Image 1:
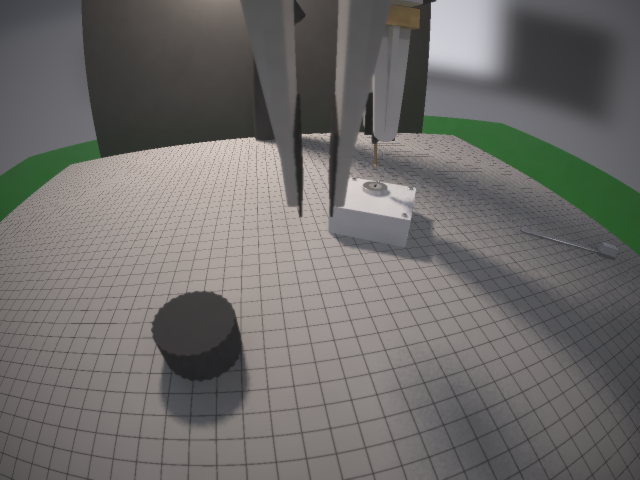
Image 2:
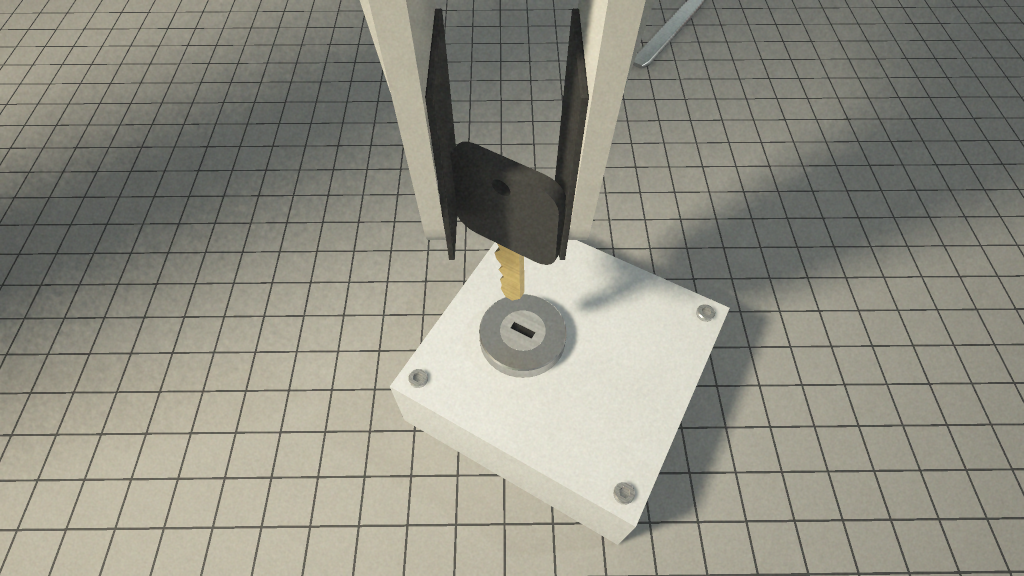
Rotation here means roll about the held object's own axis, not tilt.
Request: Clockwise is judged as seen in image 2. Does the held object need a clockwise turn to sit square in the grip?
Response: no
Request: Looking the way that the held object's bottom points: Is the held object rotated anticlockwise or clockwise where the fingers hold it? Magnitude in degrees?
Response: 31° clockwise
